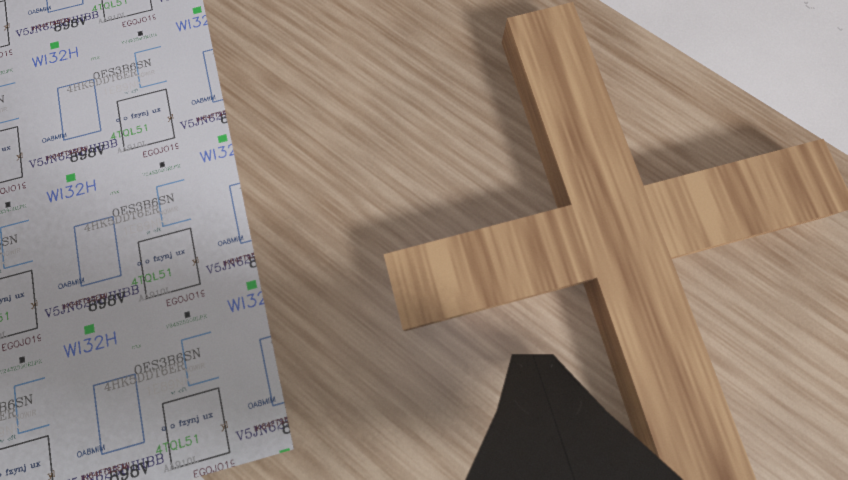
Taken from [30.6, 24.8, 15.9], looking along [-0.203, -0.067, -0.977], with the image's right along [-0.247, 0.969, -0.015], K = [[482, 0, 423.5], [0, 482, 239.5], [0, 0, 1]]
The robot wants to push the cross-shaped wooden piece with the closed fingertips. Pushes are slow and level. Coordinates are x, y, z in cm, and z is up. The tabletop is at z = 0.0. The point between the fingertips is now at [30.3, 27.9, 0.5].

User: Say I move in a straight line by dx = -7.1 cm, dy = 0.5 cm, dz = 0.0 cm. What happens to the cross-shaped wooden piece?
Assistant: It slides, and turns clockwise by about 25° (seen from above).

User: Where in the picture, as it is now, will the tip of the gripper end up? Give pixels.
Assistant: [586, 155]

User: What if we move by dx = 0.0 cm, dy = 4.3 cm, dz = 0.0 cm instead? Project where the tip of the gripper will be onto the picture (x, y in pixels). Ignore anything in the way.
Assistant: [670, 397]

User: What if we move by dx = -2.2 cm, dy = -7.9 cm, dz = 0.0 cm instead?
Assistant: [309, 233]

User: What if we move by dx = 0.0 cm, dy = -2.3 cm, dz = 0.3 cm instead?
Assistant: [460, 341]
